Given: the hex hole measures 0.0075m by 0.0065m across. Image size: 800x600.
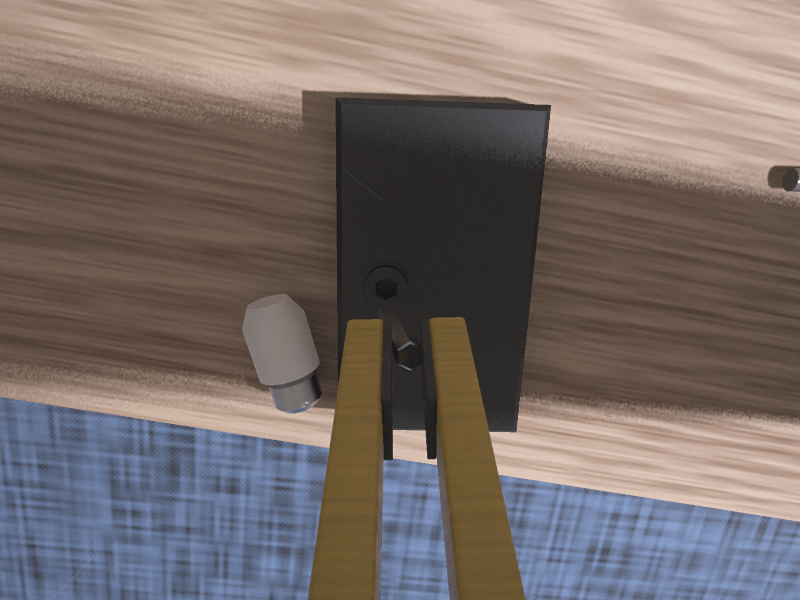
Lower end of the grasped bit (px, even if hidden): (388, 309)
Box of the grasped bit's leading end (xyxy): [379, 300, 397, 318]
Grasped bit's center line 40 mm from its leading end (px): (409, 354)
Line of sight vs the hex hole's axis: 16 deg
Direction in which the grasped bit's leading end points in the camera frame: [-0.15, -0.23, 0.96]
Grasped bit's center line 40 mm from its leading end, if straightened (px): (385, 368)
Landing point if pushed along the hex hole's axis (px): (389, 289)
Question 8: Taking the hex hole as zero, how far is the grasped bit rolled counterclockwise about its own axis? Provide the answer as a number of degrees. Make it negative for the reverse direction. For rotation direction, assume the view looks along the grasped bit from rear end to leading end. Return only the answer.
3
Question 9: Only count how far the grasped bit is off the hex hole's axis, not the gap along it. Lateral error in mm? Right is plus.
1.1 mm
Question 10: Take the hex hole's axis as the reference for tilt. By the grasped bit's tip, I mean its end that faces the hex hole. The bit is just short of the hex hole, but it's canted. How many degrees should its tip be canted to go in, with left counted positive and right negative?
-7°
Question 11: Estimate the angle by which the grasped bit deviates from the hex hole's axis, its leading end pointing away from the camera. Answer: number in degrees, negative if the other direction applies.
5
